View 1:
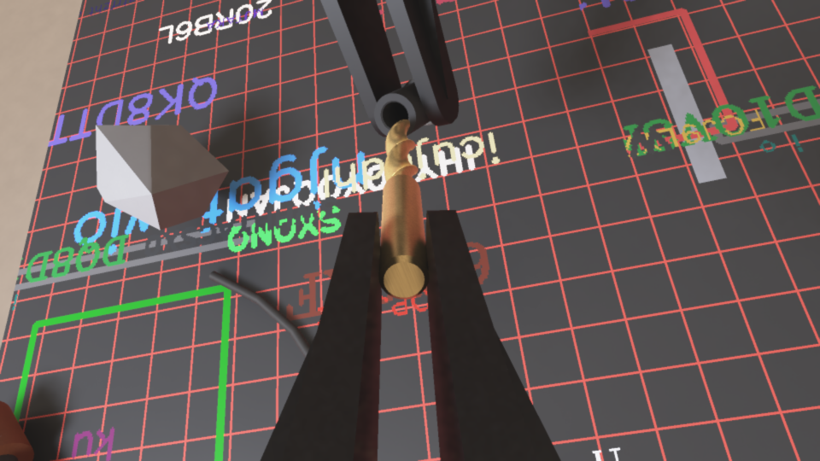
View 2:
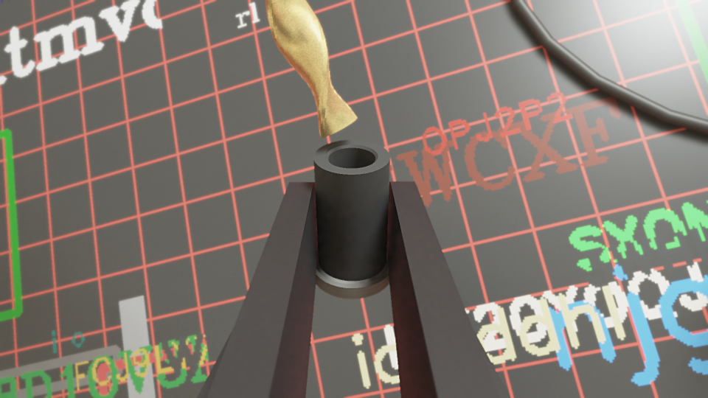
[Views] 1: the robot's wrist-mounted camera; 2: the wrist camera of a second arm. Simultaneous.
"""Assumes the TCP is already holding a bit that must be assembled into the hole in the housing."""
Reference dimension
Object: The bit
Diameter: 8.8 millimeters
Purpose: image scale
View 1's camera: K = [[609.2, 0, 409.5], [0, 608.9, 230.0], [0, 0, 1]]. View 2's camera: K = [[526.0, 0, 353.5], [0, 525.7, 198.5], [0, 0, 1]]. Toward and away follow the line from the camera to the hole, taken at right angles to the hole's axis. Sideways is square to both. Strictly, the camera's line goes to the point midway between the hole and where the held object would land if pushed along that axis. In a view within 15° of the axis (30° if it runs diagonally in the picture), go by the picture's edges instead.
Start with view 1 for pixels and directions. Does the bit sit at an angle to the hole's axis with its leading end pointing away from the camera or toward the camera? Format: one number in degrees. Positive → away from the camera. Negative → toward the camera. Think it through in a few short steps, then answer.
Leading end at [400, 130]
50 mm back along its center line: [401, 186]
If it were straight, that would be at [319, 178]
The difference has a component of 57.6 px toward the camera
At about 3.45 px/mm, that's 57.6 / 3.45 = 16.7 mm
Its tail end leans asin(16.7 / 50) = 20° that way, so its leading end points away from the camera
Answer: 20
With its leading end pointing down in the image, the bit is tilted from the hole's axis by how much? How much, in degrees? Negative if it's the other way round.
-13
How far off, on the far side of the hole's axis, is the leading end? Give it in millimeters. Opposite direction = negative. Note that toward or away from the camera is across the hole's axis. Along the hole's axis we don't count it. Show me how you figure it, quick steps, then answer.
View 1: leading end at [400, 130], hole at [394, 116]
View 2: leading end at [339, 127], hole at [351, 156]
Let g be the gap along the axis, d the offset away from view 1's camera, and s the offset downward in view 1
s ≈ 4.8 mm
In view 1 it looks 0.6 mm out along the axis: 0.46 g + 0.89 d - 0.02 s = 0.6
In view 2 it looks 5.6 mm out along the axis: 0.89 g + 0.12 d + 0.44 s = 5.6
Solving: g = 4.1 mm, d = -1.3 mm
Answer: -1.3
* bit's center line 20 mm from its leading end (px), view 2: [295, 28]
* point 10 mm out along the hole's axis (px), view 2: [351, 106]
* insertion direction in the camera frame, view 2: [0.00, 0.85, 0.52]
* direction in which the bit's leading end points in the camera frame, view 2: [0.38, 0.85, 0.37]
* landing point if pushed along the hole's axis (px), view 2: [339, 146]
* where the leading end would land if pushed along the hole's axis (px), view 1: [405, 127]
